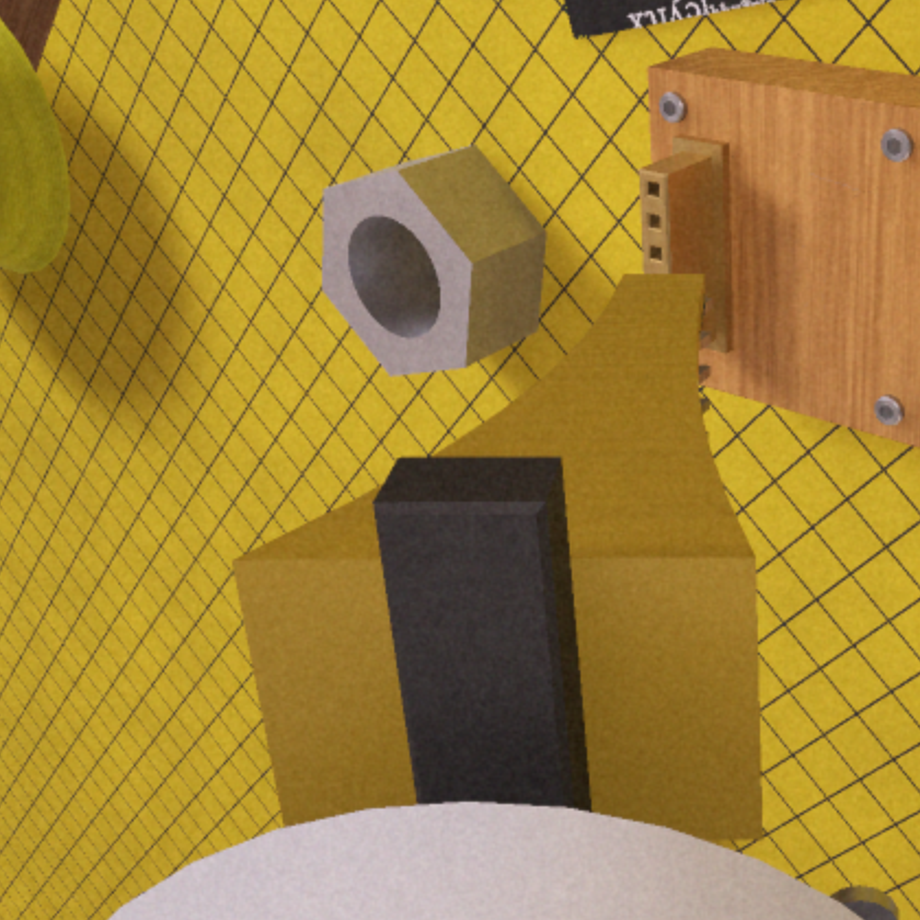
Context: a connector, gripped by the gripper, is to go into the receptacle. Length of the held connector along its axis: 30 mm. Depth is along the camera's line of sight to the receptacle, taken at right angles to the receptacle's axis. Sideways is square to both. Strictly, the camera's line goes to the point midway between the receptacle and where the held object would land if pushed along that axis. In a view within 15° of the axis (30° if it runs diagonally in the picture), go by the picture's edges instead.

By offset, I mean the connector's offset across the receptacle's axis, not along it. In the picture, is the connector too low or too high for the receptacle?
It's too low in the picture.

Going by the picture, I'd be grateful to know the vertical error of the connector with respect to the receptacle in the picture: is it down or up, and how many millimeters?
Down, 18.8 mm

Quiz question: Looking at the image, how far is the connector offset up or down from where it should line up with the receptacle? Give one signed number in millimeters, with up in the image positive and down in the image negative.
-18.8 mm

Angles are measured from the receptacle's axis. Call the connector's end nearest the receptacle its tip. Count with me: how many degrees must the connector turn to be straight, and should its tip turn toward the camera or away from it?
16 degrees, toward the camera.

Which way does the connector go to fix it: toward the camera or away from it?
Away from the camera, 5.2 mm.

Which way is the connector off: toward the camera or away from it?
Toward the camera, 5.2 mm.

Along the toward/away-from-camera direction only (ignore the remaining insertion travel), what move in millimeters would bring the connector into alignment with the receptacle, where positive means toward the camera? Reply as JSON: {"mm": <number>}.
{"mm": -5.2}
